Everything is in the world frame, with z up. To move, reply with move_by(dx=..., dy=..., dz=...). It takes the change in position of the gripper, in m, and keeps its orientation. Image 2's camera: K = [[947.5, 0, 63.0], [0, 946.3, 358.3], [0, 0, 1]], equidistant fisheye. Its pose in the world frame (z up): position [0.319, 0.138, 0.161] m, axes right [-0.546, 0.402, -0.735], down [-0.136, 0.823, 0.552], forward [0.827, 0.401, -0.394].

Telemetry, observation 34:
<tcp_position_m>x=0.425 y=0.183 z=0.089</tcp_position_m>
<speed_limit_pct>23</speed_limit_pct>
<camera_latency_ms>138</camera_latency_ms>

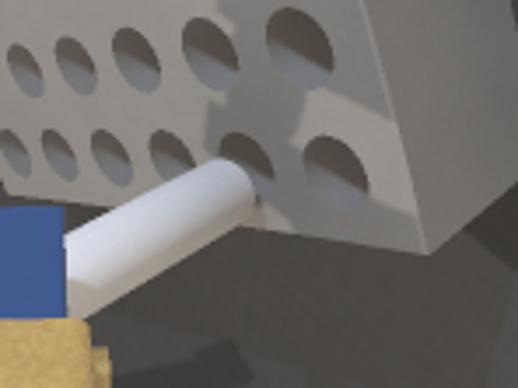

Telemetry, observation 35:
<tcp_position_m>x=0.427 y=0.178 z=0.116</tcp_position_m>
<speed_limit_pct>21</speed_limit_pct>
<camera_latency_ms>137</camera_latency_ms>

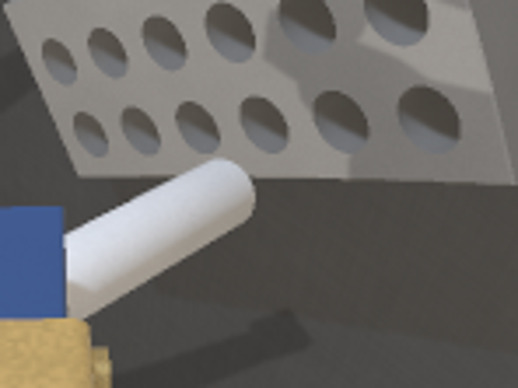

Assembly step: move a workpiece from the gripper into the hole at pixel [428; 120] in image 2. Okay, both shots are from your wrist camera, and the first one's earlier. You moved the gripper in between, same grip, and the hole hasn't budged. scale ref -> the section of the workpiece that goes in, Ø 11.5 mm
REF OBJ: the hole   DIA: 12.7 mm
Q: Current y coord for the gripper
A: 0.178

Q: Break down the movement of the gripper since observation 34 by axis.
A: x=0.002 y=-0.005 z=0.027
